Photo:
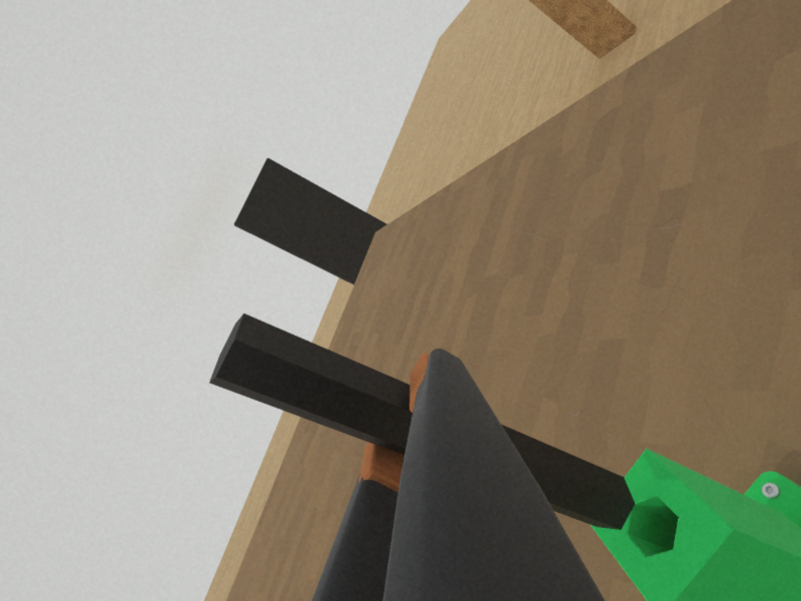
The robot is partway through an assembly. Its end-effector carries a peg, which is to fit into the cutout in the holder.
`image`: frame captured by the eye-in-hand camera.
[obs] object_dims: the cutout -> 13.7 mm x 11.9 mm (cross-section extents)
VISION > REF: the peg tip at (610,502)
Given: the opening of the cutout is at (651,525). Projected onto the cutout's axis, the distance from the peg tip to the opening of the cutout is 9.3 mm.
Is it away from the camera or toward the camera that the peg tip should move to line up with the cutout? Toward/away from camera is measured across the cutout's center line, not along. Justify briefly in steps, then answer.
Tip at (610,502), cutout at (651,525)
Gap along the axis ≈ 9.3 mm
Pushed straight in, it lands at (637,513)
Its miss has a component of 16.9 px away from the camera
Scale that way ≈ 3.87 px/mm
Offset = 16.9 / 3.87 = 4.4 mm
=> Toward
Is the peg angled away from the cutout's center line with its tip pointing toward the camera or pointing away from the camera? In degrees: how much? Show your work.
Tip at (610,502)
50 mm back along its center line: (436,432)
If it were straight, that would be at (436,431)
The difference has a component of 0.3 px toward the camera
At about 2.5 px/mm, that's 0.3 / 2.5 = 0.1 mm
Its rear end leans asin(0.1 / 50) = 0° that way
=> 0°
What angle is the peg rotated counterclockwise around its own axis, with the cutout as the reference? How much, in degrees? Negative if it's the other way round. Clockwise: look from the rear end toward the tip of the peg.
-20
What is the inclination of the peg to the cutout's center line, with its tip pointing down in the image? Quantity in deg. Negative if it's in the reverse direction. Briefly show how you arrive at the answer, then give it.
Tip at (610,502)
50 mm back along its center line: (436,432)
If it were straight, that would be at (436,431)
The difference has a component of 0.9 px down in the image
At about 5.12 px/mm, that's 0.9 / 5.12 = 0.2 mm
Its rear end leans asin(0.2 / 50) = 0° that way
=> 0
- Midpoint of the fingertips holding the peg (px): (413,411)
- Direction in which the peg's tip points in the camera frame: [0.84, 0.42, 0.34]
